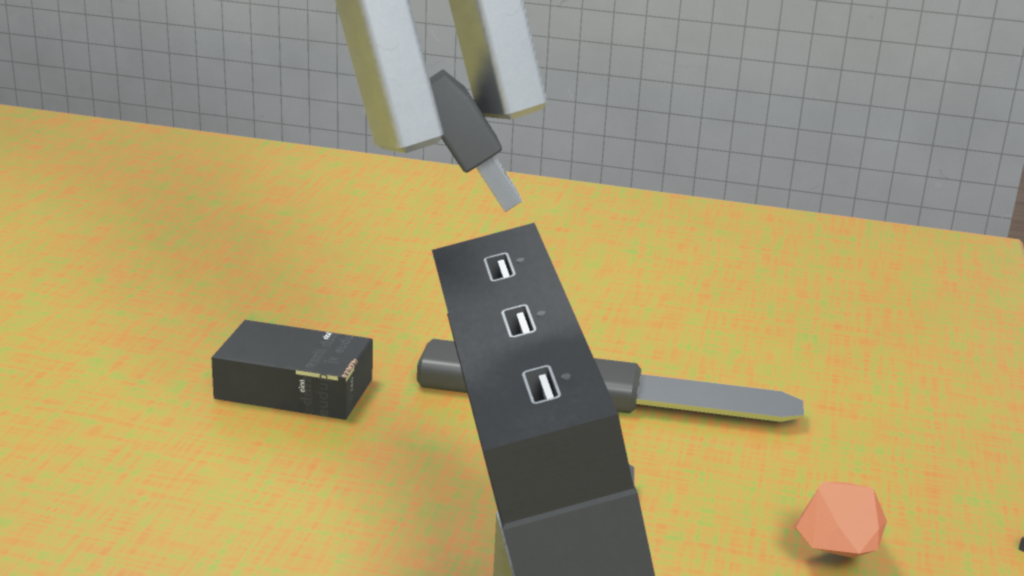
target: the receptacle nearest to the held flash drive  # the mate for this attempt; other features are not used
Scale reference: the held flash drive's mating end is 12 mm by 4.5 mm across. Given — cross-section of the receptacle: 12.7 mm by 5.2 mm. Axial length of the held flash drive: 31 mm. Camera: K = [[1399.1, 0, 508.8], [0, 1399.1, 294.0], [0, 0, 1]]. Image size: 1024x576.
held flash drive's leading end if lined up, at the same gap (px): [489, 202]
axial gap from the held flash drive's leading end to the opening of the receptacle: 30.4 mm
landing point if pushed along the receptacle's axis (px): [539, 320]
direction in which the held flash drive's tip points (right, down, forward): [0.53, 0.80, 0.29]
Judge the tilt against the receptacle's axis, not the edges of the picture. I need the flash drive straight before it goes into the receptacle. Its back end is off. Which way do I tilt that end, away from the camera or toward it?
Toward the camera.
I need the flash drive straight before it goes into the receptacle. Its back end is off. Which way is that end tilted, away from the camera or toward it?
Away from the camera.
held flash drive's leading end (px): [511, 201]
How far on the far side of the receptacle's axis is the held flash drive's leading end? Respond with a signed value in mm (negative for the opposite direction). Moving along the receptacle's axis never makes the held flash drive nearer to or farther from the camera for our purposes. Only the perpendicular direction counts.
-2.0
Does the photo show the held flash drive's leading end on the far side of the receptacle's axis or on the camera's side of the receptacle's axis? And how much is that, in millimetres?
2.0 mm to the camera's side
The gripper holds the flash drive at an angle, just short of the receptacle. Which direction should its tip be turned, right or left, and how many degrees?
Left, 19 degrees
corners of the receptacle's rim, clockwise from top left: [503, 311], [525, 305], [534, 330], [512, 336]
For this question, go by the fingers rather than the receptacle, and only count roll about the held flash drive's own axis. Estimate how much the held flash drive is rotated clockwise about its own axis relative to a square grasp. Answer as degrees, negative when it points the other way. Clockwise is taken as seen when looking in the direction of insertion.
21
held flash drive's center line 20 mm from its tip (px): [461, 124]
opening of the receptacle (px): [518, 320]
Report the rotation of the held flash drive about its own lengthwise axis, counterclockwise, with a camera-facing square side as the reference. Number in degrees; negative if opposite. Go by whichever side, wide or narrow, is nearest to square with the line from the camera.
-2
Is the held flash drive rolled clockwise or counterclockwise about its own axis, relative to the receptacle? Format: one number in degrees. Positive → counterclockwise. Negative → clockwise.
0
